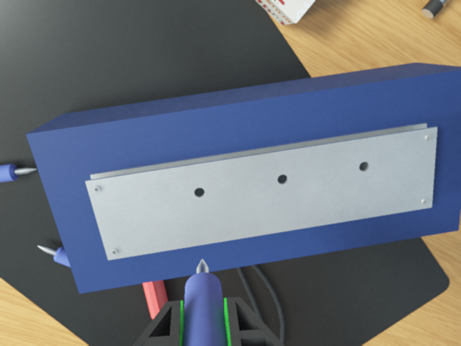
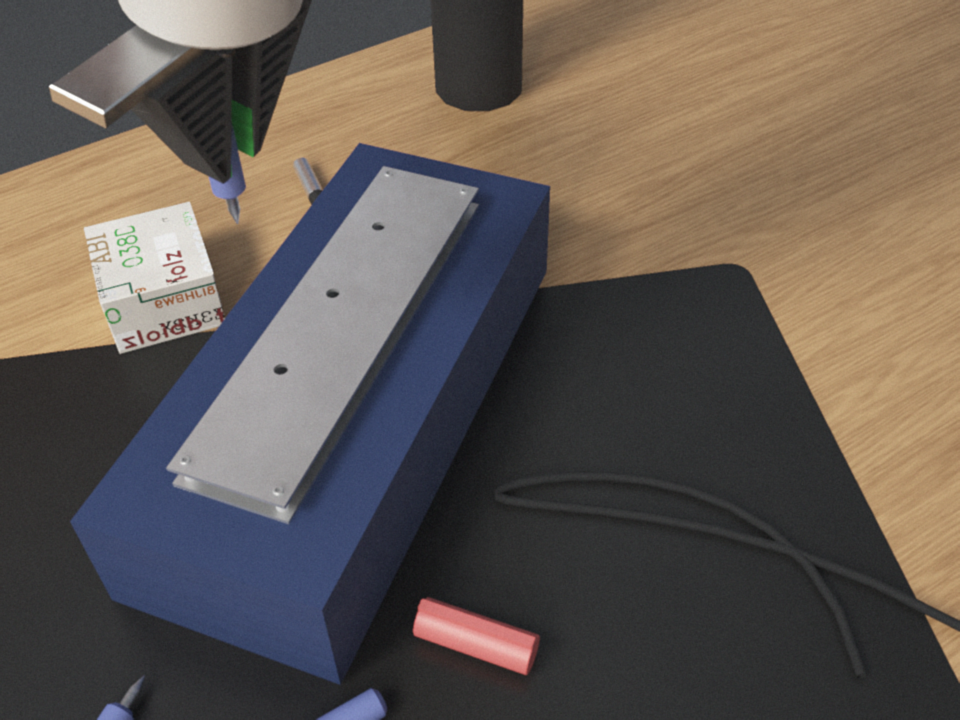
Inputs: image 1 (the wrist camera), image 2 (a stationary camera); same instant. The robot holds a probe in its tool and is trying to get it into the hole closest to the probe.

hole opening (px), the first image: (199, 192)
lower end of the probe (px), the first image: (202, 259)
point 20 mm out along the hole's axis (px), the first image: (199, 206)
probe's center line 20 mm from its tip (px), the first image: (203, 293)
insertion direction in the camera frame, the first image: [-0.09, -0.34, 0.94]
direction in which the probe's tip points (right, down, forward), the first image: [-0.09, -0.34, 0.94]
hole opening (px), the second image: (280, 369)
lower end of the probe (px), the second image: (237, 223)
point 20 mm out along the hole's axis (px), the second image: (273, 337)
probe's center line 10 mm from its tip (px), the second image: (232, 202)
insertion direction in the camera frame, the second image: [0.01, 0.67, 0.74]
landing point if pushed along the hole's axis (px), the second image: (271, 364)
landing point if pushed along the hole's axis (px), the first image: (199, 184)
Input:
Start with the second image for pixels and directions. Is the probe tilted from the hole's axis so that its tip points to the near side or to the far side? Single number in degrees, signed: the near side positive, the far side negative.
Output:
0.0
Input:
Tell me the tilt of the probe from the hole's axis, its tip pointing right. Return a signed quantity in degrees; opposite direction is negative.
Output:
0.0
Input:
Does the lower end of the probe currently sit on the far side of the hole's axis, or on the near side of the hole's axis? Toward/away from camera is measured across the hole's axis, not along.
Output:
far side
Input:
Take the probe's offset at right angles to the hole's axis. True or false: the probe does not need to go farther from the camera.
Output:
True
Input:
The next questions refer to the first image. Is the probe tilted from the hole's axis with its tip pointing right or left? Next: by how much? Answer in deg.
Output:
0.0 deg
